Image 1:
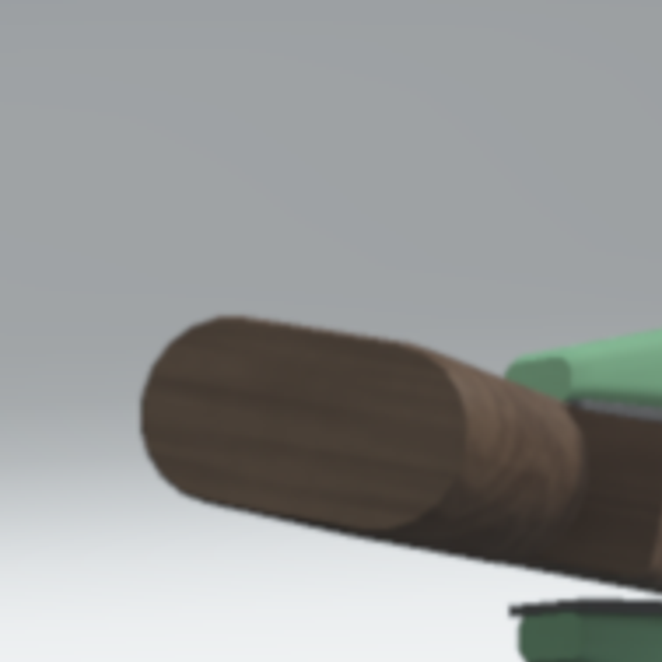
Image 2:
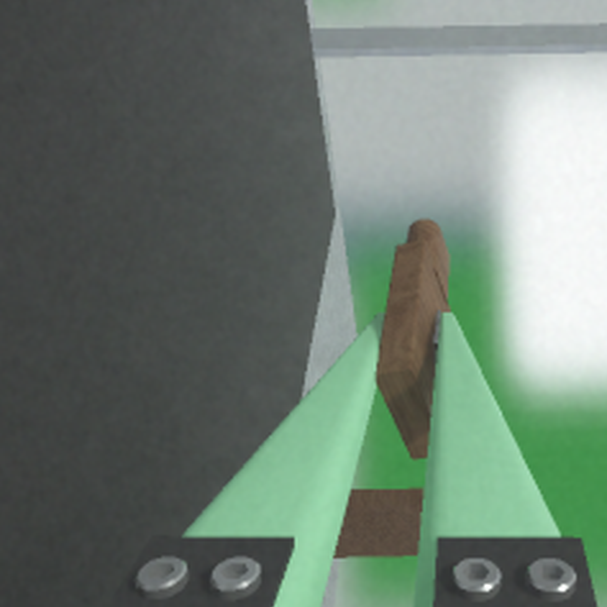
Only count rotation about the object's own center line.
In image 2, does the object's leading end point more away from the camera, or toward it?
Away
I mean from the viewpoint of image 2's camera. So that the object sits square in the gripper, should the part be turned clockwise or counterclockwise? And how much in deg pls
14.9° clockwise
